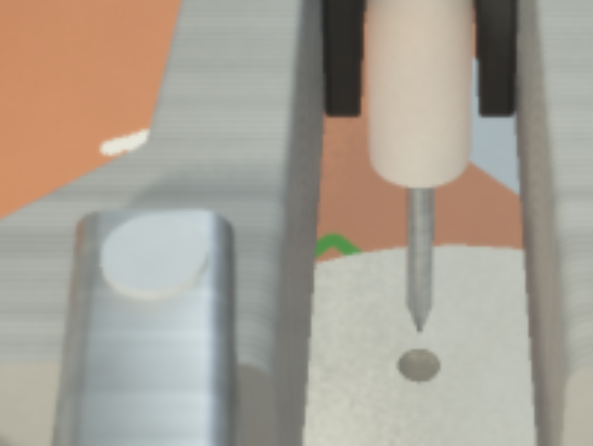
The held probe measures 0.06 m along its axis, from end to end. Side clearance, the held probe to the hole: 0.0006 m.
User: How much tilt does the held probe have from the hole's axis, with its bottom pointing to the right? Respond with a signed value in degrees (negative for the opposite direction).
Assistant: 1
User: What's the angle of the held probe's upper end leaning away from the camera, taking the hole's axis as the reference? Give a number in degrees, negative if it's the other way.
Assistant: 2
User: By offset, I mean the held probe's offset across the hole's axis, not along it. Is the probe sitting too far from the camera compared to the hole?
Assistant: Yes
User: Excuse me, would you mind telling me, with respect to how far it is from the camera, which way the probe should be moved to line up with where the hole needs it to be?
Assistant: Nearer the camera
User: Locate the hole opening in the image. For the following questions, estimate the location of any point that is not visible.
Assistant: [418, 365]
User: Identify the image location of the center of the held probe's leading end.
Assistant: [419, 331]
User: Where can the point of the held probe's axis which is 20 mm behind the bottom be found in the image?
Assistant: [419, 147]
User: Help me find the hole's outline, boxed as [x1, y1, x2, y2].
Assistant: [398, 348, 439, 382]
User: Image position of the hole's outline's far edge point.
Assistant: [419, 348]
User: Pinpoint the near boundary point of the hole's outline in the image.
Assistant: [418, 382]
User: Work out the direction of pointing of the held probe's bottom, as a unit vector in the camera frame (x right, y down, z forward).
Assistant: [0.00, 0.83, 0.56]
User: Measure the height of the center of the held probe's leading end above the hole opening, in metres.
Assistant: 0.002
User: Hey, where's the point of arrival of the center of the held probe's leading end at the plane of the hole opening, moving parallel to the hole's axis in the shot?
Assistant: [419, 350]
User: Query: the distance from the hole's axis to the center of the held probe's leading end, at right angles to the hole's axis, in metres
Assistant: 0.002
